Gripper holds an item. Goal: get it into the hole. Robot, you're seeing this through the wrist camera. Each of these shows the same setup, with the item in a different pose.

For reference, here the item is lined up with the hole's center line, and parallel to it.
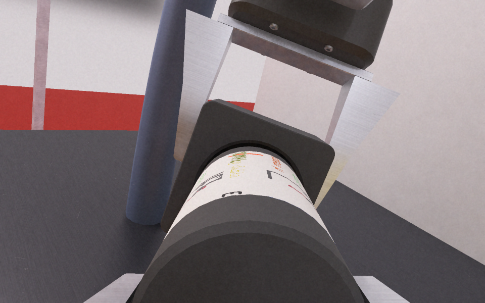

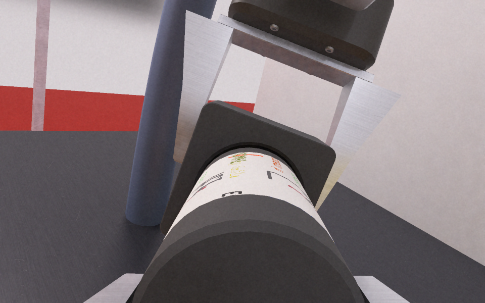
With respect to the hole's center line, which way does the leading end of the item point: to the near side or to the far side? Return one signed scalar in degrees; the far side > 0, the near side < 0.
0
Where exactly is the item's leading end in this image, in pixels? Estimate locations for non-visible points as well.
(248, 199)
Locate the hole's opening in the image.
(248, 197)
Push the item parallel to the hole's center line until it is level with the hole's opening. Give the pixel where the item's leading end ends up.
(248, 197)

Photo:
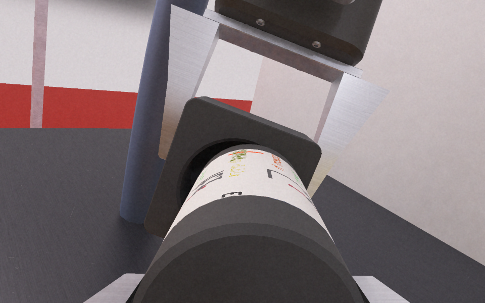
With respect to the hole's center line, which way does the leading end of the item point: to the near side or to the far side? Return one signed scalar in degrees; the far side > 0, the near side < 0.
-1
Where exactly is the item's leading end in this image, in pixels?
(248, 195)
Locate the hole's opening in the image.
(233, 195)
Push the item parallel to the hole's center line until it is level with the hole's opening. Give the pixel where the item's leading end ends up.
(248, 195)

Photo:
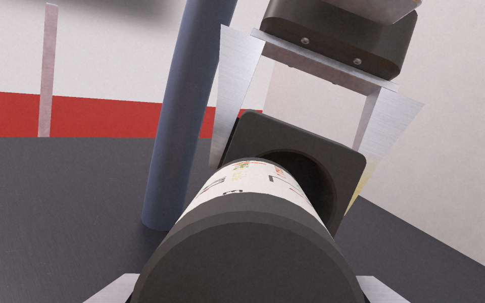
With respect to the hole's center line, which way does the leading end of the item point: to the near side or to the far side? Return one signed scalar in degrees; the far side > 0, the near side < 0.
3
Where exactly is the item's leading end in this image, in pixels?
(251, 209)
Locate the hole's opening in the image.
(283, 201)
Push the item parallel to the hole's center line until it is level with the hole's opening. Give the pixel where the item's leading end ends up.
(251, 201)

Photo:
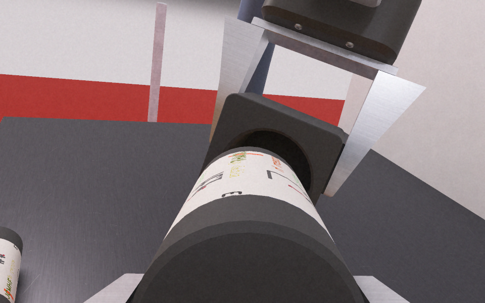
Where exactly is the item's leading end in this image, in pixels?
(248, 198)
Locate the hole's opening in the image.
(263, 177)
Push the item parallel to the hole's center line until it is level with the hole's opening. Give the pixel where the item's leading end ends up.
(263, 182)

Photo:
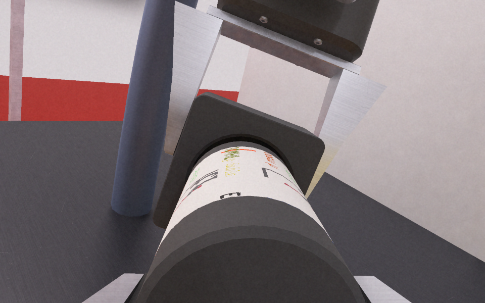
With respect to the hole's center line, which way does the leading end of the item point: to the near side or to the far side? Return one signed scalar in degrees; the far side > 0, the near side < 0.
0
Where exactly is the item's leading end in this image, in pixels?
(240, 192)
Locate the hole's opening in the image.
(240, 188)
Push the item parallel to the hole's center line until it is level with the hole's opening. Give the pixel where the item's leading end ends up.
(239, 188)

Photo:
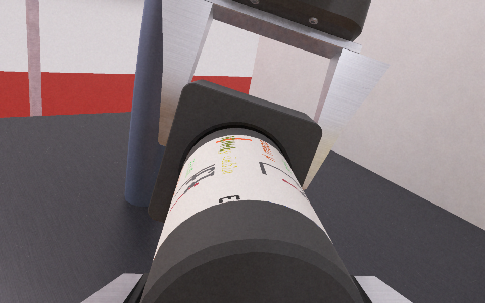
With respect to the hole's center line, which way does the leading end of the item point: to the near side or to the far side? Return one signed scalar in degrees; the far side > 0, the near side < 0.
-3
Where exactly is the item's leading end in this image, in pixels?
(235, 179)
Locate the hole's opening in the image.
(235, 178)
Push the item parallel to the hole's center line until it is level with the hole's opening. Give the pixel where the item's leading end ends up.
(235, 178)

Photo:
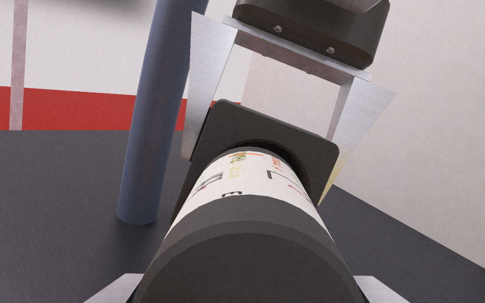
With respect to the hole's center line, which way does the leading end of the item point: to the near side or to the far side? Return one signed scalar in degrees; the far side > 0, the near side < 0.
1
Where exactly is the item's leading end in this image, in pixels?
(248, 198)
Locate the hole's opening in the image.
(256, 192)
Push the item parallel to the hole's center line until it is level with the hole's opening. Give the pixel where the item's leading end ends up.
(247, 192)
